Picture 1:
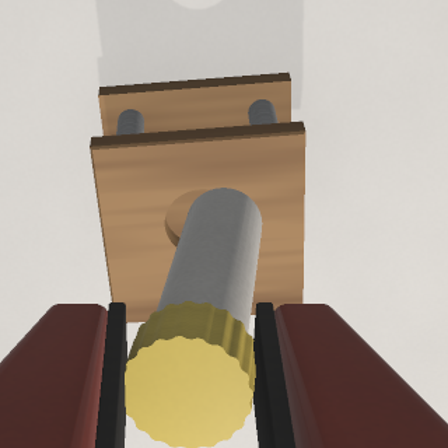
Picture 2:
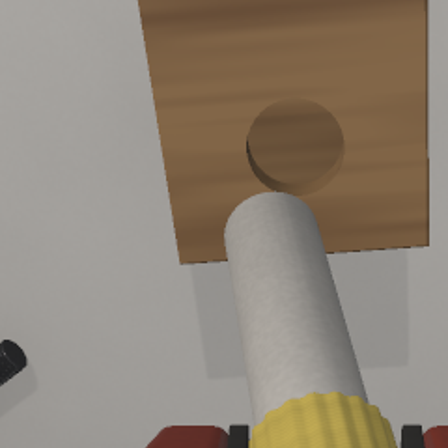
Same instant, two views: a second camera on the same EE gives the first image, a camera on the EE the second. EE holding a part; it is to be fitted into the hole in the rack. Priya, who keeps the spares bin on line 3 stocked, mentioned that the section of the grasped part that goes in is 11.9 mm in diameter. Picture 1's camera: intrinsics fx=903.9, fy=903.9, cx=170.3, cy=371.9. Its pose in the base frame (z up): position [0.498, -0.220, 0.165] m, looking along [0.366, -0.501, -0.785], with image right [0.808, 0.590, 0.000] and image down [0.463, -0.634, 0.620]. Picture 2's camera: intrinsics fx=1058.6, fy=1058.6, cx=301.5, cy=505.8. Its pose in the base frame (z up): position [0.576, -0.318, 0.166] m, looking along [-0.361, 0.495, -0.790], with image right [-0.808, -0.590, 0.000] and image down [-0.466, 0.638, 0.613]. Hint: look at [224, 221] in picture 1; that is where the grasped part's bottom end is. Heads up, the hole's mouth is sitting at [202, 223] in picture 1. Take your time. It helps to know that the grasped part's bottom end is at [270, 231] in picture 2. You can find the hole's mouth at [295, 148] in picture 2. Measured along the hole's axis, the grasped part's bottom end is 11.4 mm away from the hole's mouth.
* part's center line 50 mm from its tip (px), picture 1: [186, 390]
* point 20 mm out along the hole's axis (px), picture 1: [205, 286]
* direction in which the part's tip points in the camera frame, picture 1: [0.14, -0.52, 0.84]
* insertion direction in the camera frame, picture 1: [0.00, -0.62, 0.78]
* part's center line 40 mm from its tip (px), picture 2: [315, 434]
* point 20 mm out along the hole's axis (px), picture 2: [294, 207]
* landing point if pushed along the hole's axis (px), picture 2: [272, 197]
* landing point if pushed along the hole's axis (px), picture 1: [221, 188]

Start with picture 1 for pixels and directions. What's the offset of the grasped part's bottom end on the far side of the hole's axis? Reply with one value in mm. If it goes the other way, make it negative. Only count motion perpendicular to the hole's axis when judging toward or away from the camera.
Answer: -6.3

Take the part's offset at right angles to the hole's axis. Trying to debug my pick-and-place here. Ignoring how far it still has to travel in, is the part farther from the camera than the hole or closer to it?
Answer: Closer

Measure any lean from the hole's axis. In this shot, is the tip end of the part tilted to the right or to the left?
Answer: It's tilted to the right.

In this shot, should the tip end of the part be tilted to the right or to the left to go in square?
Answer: It should be tilted to the left.

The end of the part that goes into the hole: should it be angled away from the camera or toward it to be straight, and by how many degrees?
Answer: Toward the camera, 7°

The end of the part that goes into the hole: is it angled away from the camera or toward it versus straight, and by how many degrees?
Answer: Away from the camera, 7°
